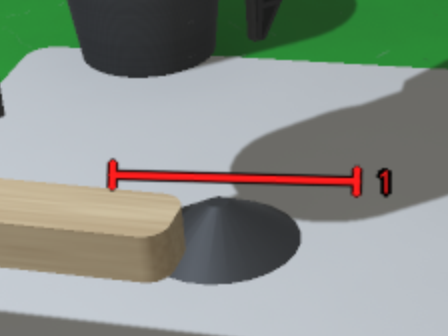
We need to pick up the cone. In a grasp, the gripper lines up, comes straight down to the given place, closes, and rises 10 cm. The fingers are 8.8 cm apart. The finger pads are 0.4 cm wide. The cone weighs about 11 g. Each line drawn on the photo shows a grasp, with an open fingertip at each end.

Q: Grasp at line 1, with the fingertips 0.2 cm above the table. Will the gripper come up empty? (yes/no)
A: yes
